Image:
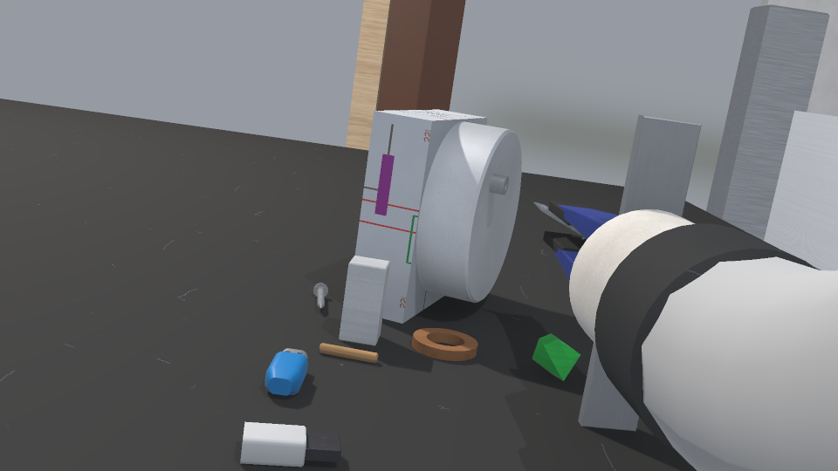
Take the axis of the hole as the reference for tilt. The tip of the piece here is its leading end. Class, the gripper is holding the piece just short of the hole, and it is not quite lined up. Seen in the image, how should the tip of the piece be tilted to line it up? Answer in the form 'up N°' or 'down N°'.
down 20°
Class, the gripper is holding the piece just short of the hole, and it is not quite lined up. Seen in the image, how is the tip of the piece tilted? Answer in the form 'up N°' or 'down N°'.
up 20°
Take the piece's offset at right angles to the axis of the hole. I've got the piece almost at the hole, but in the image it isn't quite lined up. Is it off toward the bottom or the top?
bottom
